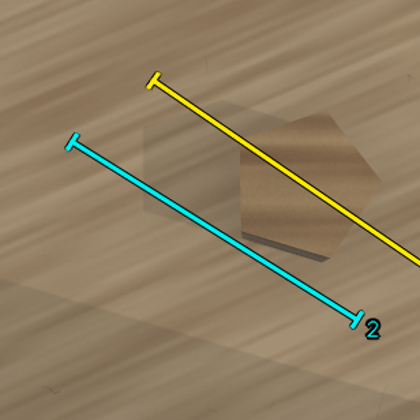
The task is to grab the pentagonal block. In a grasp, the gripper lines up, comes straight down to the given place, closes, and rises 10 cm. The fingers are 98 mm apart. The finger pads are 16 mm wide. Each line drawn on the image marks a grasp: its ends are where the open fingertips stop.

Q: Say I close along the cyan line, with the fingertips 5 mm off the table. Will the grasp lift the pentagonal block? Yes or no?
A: No
